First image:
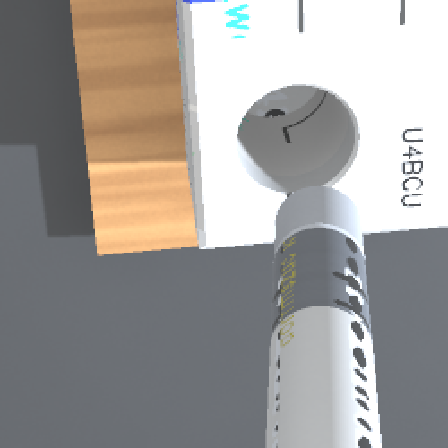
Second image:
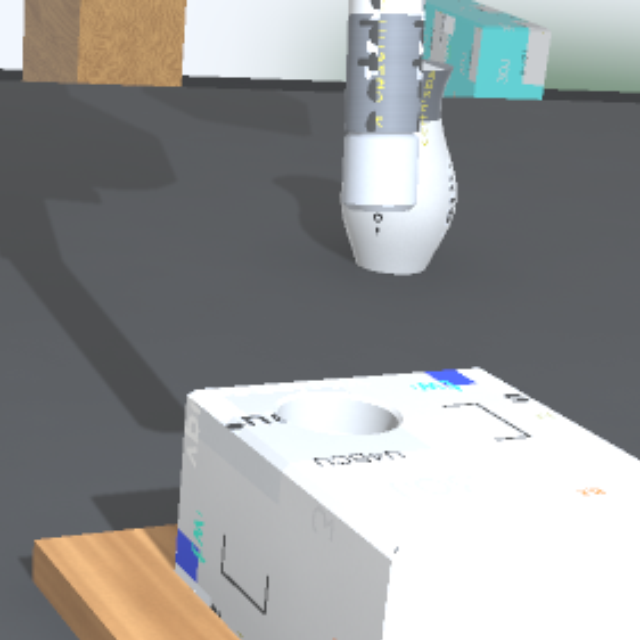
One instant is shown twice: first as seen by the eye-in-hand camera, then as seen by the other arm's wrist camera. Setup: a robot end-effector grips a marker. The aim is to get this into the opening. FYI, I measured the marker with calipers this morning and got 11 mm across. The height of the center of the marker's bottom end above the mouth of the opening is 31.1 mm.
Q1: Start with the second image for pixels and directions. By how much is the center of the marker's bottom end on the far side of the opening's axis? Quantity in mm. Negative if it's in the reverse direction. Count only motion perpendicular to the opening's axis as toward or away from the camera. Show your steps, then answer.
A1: The second image: leading end at (378, 209), opening at (338, 412)
The first image: leading end at (318, 219), opening at (296, 142)
Let g be the gap along the axis, d the offset away from the second image's camera, and s the offset to the right in the second image
s ≈ 2.8 mm
In the second image it looks 30.6 mm out along the axis: 0.95 g + 0.32 d = 30.6
In the first image it looks 10.4 mm out along the axis: 0.46 g - 0.63 d - 0.62 s = 10.4
Solving: g = 31.1 mm, d = 3.4 mm
Answer: 3.4

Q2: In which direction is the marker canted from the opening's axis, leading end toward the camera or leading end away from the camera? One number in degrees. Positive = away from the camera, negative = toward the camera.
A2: -8
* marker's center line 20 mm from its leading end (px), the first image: (320, 308)
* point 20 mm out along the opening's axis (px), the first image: (317, 205)
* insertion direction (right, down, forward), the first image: [-0.09, -0.39, 0.92]
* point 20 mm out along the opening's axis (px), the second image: (351, 286)
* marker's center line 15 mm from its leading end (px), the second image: (382, 105)
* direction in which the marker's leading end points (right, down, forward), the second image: [-0.01, 0.96, 0.27]
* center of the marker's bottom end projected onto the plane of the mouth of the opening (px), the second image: (357, 406)
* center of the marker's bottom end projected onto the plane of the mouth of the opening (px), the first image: (284, 118)
